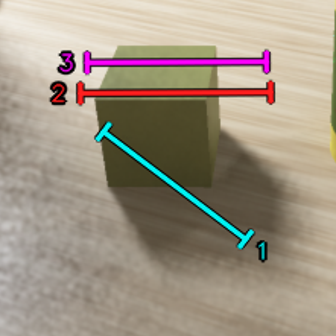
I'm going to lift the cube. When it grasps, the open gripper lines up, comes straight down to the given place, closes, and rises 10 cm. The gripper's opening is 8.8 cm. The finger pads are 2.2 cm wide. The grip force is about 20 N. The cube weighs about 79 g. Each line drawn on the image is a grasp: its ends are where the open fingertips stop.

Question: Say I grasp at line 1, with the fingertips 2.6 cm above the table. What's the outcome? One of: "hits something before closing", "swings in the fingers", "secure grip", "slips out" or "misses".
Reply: hits something before closing
